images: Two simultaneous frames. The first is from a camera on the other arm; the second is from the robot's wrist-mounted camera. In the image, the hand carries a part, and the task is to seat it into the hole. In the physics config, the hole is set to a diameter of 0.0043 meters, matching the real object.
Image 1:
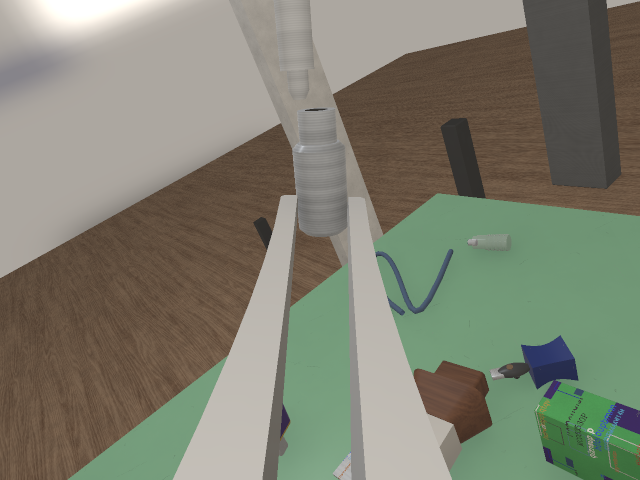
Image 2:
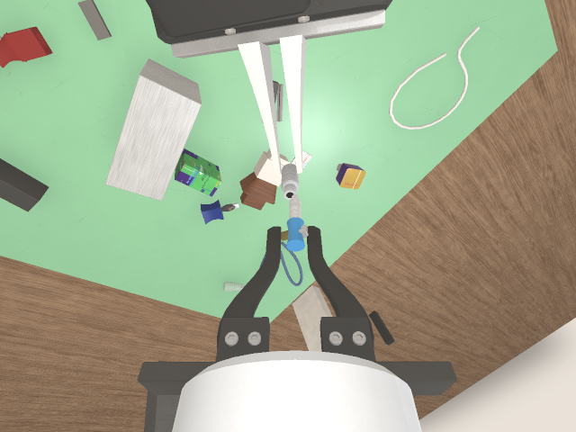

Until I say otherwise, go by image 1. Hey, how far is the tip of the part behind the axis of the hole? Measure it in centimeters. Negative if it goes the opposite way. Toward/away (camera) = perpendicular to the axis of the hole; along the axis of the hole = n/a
-0.11

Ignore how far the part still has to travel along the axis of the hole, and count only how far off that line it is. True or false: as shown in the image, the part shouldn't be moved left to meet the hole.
True

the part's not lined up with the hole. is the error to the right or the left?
to the left

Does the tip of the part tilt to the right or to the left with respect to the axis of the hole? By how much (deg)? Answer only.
0.0°
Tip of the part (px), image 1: (299, 99)
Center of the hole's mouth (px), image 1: (316, 109)
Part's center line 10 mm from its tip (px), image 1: (294, 39)
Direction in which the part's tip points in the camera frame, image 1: [0.07, 0.93, 0.37]
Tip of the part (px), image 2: (294, 195)
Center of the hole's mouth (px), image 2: (290, 195)
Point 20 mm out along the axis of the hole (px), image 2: (290, 221)
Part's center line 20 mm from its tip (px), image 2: (295, 221)
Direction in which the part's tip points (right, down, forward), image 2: [0.01, -0.70, 0.71]
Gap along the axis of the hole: 0.21 cm
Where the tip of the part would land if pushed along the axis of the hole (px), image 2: (294, 192)
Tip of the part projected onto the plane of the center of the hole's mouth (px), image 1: (300, 111)
